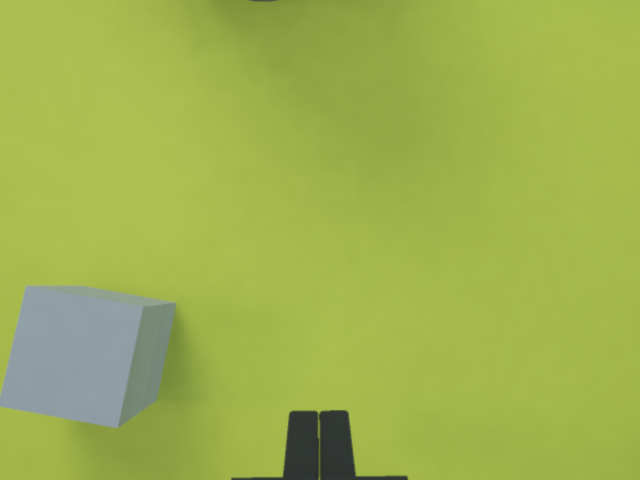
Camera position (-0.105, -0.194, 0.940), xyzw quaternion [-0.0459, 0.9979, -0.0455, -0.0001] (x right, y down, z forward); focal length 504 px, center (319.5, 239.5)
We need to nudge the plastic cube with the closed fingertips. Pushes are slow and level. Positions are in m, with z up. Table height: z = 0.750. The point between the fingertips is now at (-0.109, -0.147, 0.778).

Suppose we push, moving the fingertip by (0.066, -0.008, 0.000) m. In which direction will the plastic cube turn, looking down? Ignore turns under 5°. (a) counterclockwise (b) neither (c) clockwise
c
